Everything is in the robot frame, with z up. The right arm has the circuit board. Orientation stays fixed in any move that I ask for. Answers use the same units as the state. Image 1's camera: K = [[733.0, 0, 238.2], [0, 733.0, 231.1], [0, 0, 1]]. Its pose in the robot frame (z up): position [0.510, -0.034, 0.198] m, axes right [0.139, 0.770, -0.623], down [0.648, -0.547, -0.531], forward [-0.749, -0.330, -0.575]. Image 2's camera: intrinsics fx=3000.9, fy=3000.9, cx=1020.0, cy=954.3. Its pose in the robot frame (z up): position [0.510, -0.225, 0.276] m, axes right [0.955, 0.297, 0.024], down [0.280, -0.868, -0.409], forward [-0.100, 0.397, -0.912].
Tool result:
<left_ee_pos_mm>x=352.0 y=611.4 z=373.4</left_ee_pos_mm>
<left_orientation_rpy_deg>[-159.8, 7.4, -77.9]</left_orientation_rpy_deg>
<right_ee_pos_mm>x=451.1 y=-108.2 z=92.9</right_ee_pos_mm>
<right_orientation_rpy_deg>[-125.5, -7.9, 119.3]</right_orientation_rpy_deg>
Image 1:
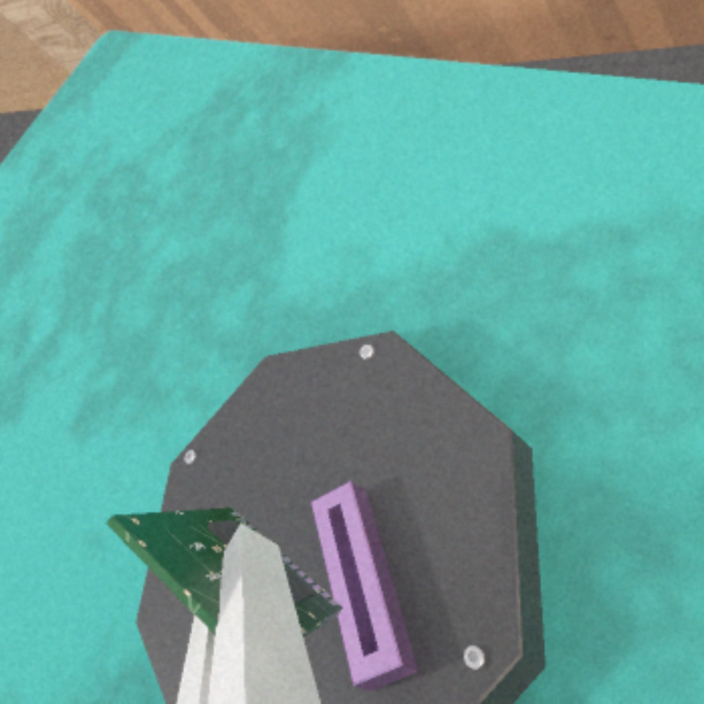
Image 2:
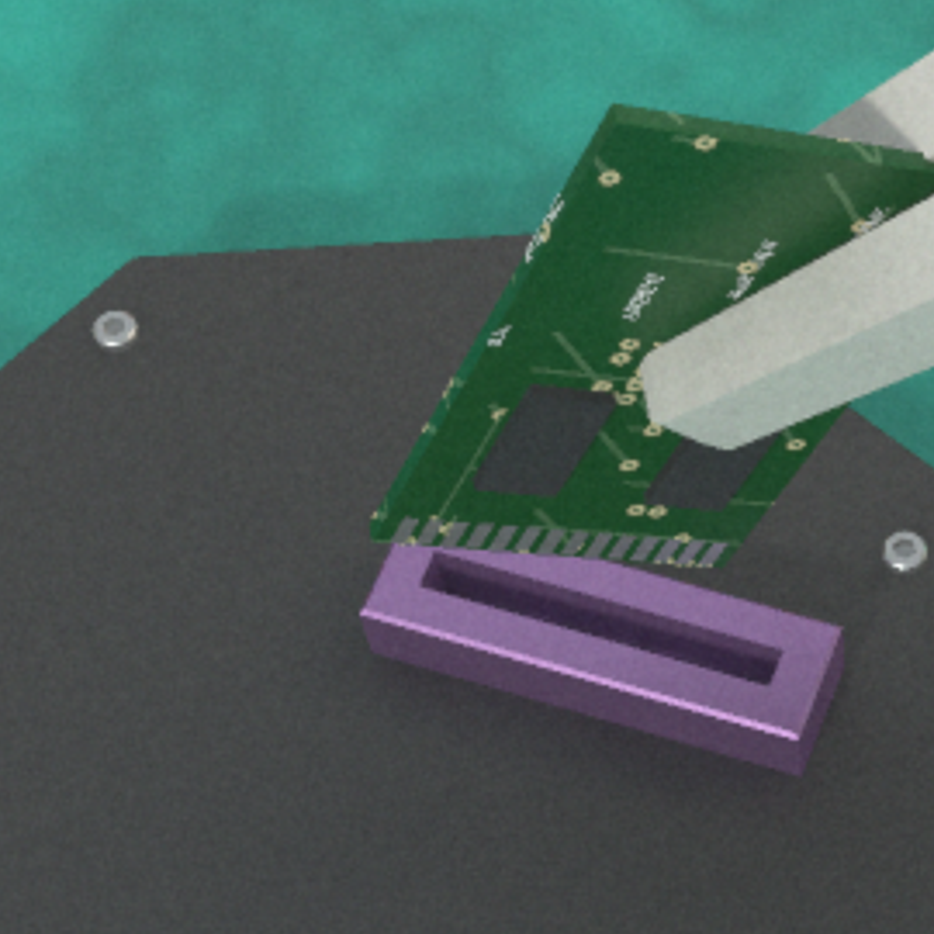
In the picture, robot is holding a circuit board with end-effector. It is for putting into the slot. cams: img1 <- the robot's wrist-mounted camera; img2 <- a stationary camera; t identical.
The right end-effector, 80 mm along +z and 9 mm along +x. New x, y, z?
x=460.1 y=-108.2 z=172.9
